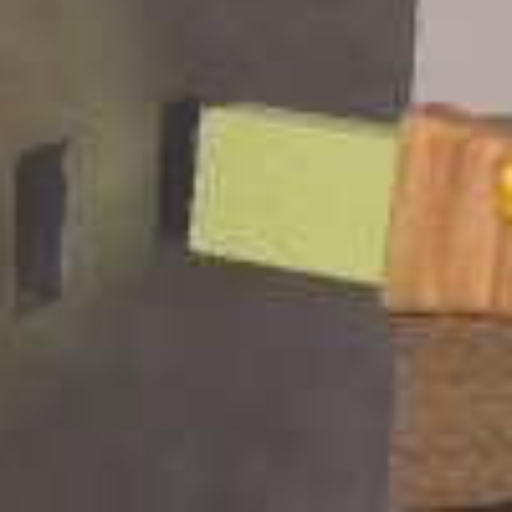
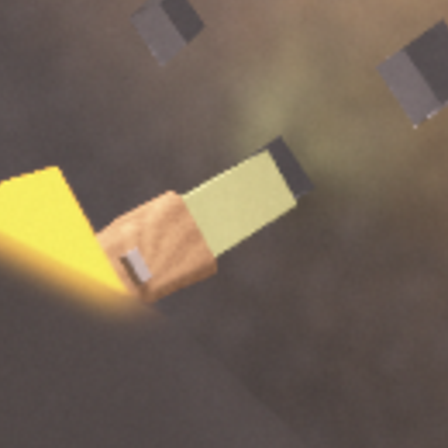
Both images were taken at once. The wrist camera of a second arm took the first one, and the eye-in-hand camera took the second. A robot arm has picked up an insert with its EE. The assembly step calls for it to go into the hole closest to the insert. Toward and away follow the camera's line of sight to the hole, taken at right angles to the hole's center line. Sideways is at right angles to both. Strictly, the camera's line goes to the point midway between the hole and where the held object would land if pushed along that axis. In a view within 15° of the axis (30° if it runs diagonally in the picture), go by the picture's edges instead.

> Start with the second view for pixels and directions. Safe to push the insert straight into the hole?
Not yet. Tilt the insert's tail end 3° down in the image, pivoting on its leading end. Twist it 4° counterclockwise, as seen from its tail end. Then slide it straight in.
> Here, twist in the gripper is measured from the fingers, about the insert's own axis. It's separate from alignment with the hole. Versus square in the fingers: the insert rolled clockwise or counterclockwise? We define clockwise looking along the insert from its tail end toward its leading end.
counterclockwise
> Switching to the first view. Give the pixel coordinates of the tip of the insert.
(214, 175)
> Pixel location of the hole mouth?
(178, 170)
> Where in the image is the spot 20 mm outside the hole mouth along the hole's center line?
(406, 198)
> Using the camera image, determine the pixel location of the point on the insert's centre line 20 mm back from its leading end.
(439, 213)
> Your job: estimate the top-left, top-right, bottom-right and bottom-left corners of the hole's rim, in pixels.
(161, 105), (200, 92), (195, 232), (156, 251)
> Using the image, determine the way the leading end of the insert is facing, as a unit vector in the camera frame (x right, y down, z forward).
[-0.95, -0.17, 0.27]
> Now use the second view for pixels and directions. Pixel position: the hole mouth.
(271, 178)
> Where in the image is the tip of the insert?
(257, 188)
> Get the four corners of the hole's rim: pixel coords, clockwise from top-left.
(230, 169), (280, 134), (315, 187), (264, 219)
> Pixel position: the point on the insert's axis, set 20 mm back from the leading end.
(149, 254)
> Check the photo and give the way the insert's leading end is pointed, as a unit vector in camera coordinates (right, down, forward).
[0.76, -0.33, 0.57]
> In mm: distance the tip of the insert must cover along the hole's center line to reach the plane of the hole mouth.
3 mm
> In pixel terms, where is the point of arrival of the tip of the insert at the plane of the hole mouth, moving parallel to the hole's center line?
(272, 178)
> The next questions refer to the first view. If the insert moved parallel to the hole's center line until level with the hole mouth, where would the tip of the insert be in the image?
(178, 170)
